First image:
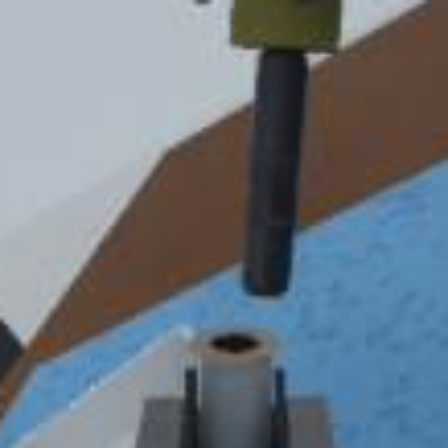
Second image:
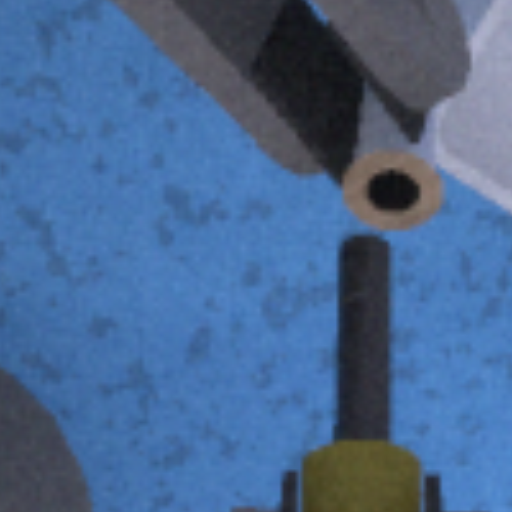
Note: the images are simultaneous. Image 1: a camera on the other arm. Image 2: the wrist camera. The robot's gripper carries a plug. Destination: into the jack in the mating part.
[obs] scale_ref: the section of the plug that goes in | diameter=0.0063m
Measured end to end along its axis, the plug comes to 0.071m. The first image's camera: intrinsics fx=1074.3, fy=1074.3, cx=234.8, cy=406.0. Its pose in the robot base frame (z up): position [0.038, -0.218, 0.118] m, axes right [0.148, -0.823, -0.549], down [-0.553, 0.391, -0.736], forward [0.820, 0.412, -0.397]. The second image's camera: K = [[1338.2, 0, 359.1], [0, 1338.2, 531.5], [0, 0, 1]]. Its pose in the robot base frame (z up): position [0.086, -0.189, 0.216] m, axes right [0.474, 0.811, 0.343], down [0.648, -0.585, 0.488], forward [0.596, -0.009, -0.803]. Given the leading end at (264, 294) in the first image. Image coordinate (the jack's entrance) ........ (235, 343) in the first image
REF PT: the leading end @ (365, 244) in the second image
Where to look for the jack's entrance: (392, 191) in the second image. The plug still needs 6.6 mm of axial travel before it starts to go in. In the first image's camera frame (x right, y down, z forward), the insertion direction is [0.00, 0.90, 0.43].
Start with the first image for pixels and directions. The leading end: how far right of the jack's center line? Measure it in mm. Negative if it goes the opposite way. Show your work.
Leading end at (264, 294), jack at (235, 343)
Gap along the axis ≈ 6.6 mm
Pushed straight in, it lands at (263, 342)
Its miss has a component of 28.7 px right
Scale that way ≈ 7.66 px/mm
Offset = 28.7 / 7.66 = 3.7 mm
Answer: 3.7
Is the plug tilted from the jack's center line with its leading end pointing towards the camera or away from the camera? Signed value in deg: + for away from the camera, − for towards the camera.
-11
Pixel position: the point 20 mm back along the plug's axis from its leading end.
(277, 134)
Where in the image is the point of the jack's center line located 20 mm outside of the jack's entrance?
(235, 191)
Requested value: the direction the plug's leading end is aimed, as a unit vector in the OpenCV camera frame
[-0.07, 0.96, 0.26]
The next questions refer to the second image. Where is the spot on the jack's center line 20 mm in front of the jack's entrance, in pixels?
(381, 310)
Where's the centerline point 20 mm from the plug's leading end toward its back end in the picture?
(363, 389)
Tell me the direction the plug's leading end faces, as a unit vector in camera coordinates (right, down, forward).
[0.02, -0.91, 0.42]
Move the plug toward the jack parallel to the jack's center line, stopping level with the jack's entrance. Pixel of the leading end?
(369, 207)
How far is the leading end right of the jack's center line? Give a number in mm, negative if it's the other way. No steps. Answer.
-2.6
